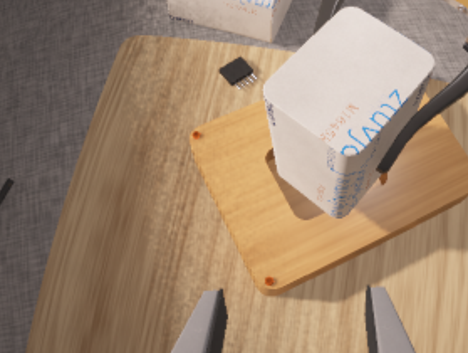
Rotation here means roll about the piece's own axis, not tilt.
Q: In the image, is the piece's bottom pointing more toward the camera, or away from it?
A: away

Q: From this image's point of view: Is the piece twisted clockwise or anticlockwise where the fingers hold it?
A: clockwise

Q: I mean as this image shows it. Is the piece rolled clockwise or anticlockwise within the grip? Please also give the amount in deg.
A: 6 degrees clockwise

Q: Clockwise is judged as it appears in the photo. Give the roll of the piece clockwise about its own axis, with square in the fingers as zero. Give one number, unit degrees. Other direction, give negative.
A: +6
